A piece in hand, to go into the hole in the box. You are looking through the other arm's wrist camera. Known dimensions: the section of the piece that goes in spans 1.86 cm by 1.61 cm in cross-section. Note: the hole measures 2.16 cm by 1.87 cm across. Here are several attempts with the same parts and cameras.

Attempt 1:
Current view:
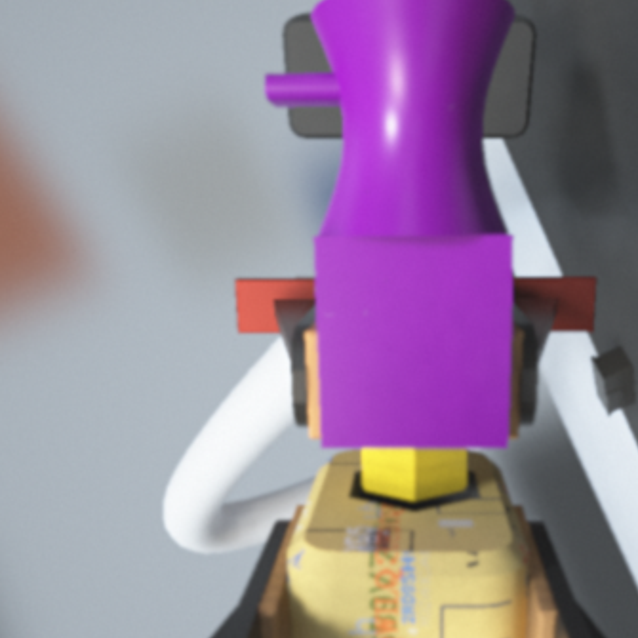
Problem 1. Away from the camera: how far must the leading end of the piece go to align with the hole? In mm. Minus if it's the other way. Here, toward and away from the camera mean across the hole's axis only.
0
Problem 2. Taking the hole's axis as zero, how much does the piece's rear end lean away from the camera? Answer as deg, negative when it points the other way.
0
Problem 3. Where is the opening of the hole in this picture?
(414, 483)
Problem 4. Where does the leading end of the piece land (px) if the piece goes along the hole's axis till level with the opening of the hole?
(414, 483)
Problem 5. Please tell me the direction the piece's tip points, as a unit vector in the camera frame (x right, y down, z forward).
[0.01, 0.97, 0.23]

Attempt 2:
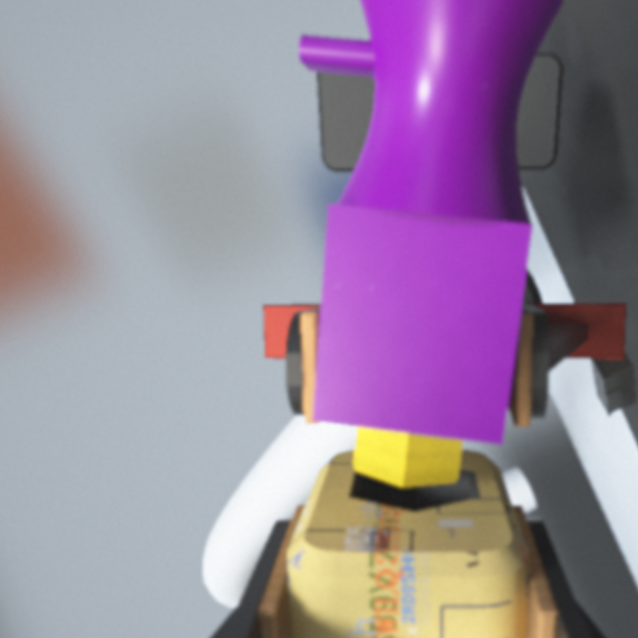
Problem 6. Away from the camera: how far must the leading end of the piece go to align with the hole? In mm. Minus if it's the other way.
2
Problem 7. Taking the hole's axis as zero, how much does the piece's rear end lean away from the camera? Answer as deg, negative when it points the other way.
0
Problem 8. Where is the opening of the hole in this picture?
(414, 483)
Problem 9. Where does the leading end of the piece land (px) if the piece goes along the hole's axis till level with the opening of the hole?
(407, 488)
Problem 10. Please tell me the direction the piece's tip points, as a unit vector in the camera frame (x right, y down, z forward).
[-0.10, 0.97, 0.24]

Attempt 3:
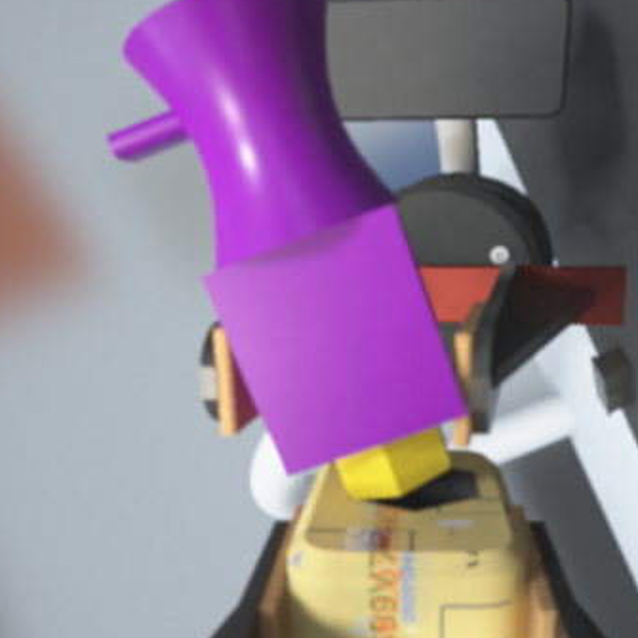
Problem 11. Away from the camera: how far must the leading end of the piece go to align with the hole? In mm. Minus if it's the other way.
3
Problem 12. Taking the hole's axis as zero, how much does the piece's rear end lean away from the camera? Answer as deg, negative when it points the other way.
-1
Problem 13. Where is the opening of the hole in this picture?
(414, 483)
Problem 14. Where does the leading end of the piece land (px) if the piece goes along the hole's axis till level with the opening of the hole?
(402, 490)
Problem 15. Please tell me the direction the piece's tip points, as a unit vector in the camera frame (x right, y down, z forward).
[0.34, 0.91, 0.24]

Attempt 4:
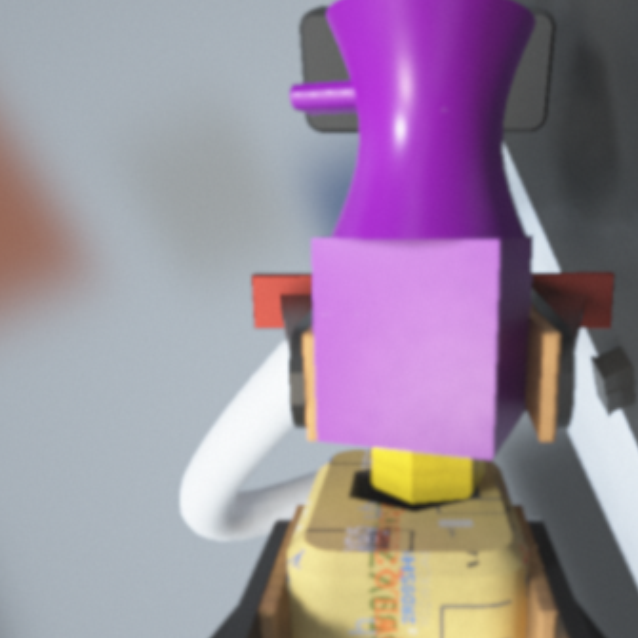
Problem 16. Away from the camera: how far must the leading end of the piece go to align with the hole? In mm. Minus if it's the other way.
0
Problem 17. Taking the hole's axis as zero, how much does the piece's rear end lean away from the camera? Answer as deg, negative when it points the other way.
0
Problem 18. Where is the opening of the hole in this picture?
(414, 483)
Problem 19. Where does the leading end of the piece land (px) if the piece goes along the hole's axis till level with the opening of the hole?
(429, 484)
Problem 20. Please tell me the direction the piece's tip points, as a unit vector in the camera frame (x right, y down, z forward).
[0.00, 0.97, 0.23]

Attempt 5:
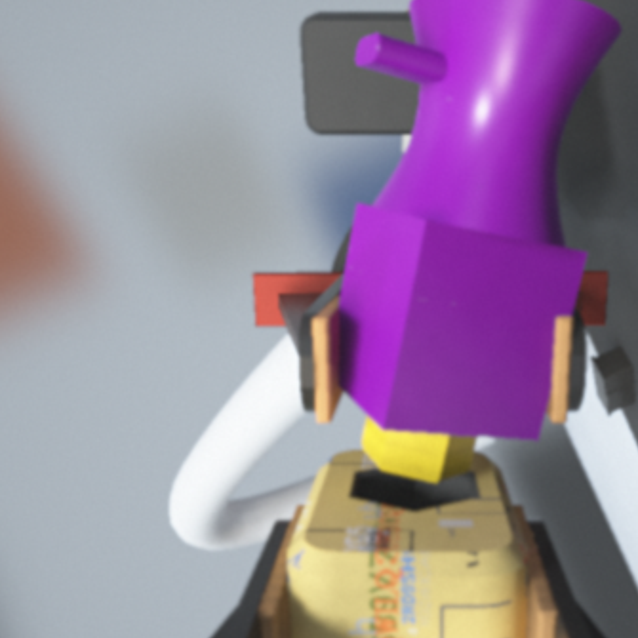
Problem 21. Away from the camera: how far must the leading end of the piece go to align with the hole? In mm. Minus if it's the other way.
-4
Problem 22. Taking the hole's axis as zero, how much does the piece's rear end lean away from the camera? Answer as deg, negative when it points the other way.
-1
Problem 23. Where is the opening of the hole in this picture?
(414, 483)
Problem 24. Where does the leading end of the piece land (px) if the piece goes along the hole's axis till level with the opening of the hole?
(414, 475)
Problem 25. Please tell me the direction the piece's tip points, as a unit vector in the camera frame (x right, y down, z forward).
[-0.20, 0.95, 0.25]

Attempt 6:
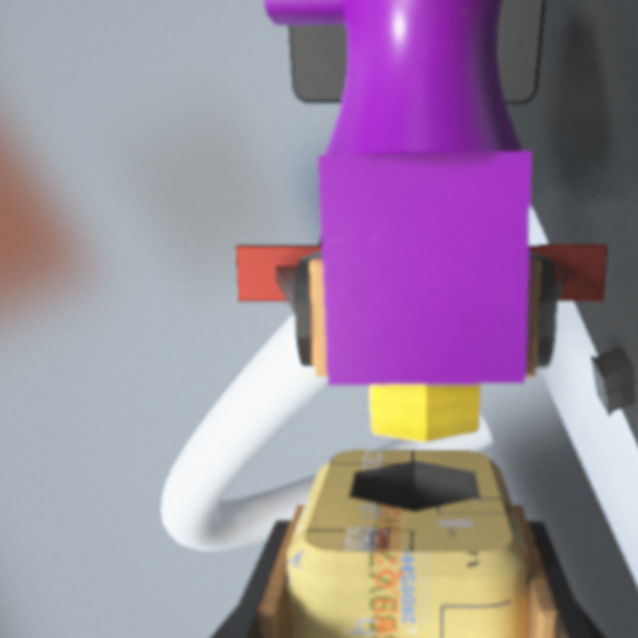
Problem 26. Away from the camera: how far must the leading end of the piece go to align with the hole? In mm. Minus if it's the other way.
3
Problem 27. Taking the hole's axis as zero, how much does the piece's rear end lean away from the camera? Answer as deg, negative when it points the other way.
-1
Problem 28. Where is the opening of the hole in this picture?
(414, 483)
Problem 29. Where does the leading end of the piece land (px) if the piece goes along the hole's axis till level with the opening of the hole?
(425, 490)
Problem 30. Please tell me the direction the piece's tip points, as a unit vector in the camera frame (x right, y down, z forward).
[0.02, 0.97, 0.25]

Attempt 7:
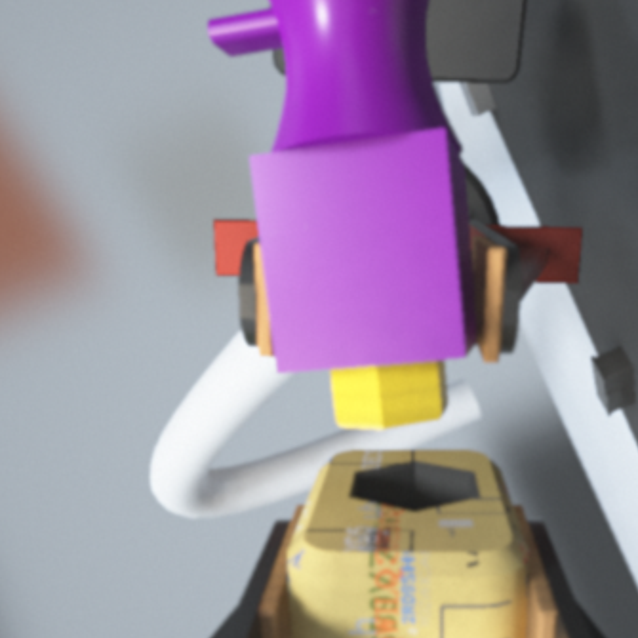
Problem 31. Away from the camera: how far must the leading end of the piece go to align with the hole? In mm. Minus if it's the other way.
2
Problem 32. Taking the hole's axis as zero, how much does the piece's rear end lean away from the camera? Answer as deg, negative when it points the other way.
6
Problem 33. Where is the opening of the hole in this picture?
(414, 483)
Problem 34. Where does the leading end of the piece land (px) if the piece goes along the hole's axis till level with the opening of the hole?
(395, 489)
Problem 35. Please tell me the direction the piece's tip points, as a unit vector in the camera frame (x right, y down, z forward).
[0.10, 0.99, 0.14]
